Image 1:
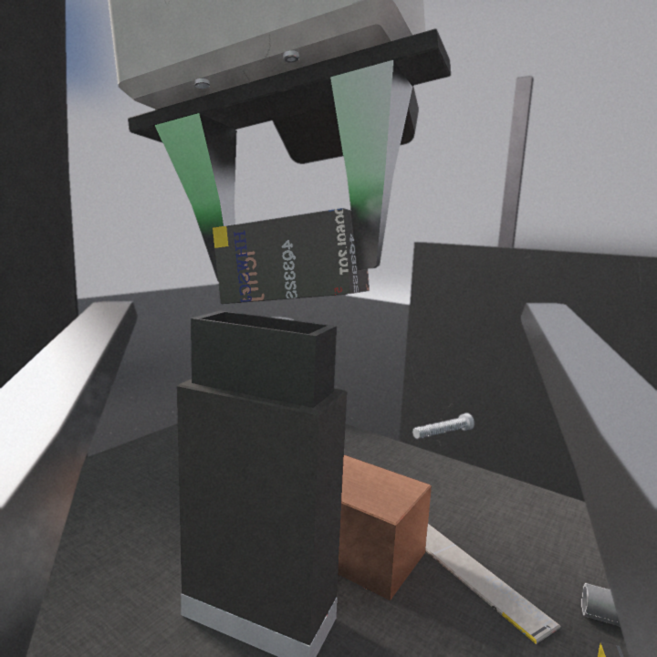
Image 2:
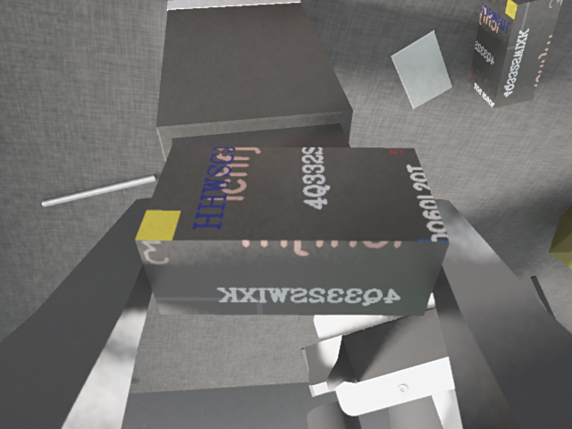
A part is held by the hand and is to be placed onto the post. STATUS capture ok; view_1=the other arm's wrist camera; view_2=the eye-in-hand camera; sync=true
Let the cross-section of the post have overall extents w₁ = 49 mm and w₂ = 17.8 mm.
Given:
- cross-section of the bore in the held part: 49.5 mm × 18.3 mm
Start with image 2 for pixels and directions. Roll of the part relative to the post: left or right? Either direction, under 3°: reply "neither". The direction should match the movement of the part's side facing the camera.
neither

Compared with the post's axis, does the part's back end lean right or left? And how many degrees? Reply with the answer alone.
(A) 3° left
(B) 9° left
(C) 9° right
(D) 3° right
B

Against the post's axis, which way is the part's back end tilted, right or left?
Left

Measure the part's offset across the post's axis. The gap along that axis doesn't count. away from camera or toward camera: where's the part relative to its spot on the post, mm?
toward camera, 14 mm

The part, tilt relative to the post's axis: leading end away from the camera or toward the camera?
Away

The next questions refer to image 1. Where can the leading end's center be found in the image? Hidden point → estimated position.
[294, 297]

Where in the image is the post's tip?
[263, 322]

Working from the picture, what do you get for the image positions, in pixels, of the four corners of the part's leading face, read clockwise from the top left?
[220, 304], [250, 300], [369, 291], [350, 294]

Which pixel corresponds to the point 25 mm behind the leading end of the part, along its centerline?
[288, 230]

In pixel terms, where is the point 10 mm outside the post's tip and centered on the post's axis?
[263, 294]

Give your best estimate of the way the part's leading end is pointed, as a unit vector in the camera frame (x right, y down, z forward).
[0.09, 0.99, 0.07]

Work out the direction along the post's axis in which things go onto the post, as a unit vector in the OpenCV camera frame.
[-0.04, 0.98, 0.20]

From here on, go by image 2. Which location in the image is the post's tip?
[269, 210]

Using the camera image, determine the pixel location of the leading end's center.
[292, 185]

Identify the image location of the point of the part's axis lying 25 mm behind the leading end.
[292, 266]

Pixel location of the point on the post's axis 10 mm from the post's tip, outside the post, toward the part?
[274, 238]

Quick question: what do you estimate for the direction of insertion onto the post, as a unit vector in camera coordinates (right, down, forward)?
[-0.16, -0.71, 0.69]

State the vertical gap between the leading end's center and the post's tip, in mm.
7 mm

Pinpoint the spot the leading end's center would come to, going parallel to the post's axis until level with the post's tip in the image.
[287, 165]

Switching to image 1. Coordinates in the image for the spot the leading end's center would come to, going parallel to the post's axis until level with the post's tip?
[294, 316]
